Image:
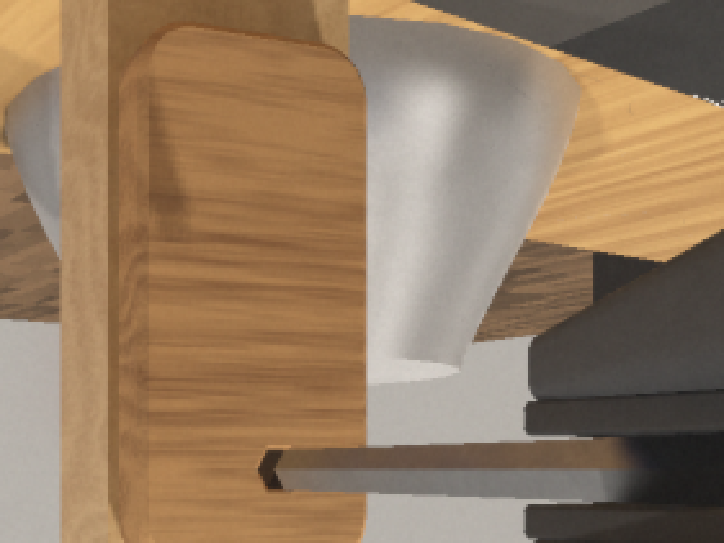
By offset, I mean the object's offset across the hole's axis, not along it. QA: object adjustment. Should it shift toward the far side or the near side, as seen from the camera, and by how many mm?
Far side, 3.5 mm

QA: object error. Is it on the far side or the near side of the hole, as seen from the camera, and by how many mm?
Near side, 3.5 mm
